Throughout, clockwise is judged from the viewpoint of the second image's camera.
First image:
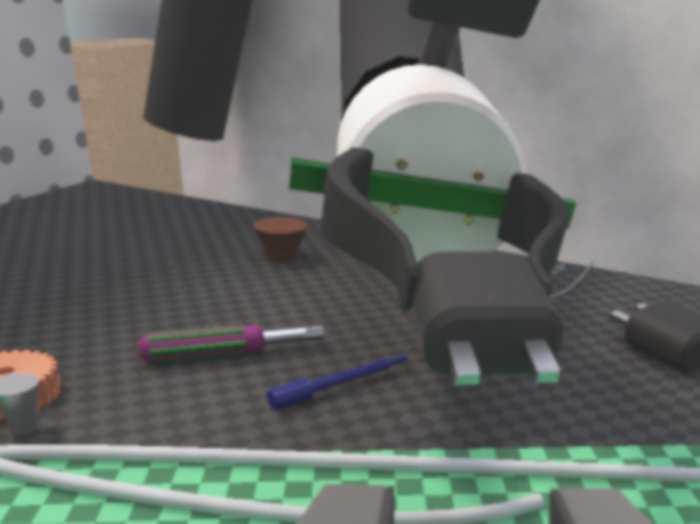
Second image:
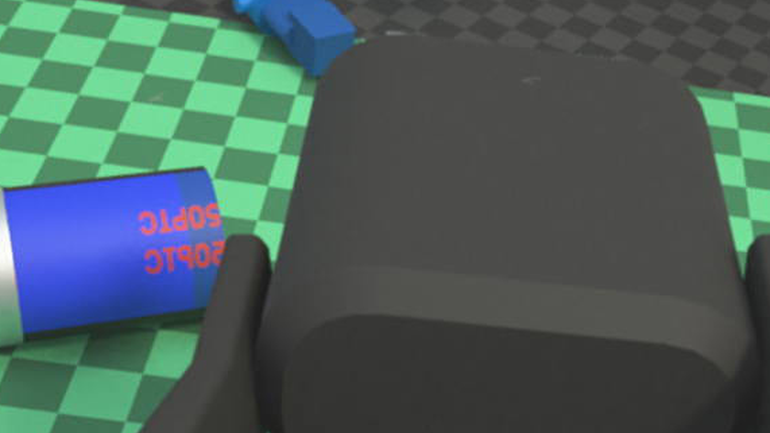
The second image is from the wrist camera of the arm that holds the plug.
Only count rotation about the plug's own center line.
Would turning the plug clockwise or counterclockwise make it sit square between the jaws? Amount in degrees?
counterclockwise, 8 deg

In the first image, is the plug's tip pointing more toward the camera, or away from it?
toward

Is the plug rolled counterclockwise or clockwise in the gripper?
clockwise
